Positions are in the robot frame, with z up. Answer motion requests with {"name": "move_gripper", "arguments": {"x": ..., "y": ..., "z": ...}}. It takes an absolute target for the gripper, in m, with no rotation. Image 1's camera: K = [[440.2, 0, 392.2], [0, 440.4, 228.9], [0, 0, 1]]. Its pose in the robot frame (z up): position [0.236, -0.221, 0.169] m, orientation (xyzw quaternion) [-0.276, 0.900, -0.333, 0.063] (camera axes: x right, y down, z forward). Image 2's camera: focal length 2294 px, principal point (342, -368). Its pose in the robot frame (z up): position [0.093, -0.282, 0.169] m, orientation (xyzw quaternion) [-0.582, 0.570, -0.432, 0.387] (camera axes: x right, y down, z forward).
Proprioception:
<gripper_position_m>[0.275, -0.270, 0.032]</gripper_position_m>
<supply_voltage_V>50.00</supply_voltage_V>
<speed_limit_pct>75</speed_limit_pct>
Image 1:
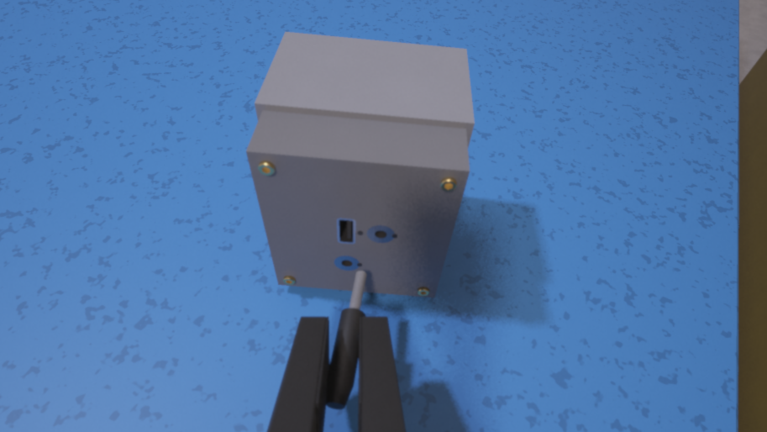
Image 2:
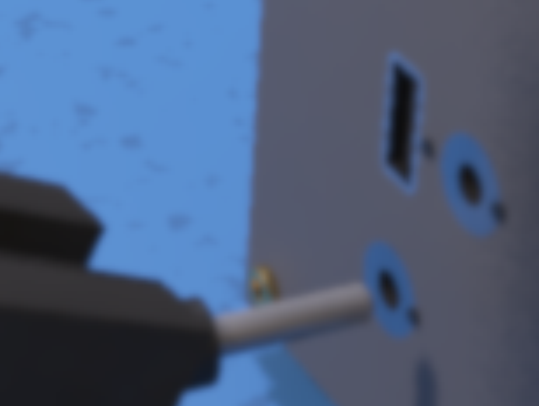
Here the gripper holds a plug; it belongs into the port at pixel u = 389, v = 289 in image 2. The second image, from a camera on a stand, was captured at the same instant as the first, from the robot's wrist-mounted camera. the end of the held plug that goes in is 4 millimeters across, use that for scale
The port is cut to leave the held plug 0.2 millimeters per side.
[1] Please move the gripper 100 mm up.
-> {"name": "move_gripper", "arguments": {"x": 0.275, "y": -0.270, "z": 0.132}}
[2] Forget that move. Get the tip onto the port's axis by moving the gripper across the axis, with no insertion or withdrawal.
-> {"name": "move_gripper", "arguments": {"x": 0.281, "y": -0.267, "z": 0.027}}
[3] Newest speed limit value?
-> 75%
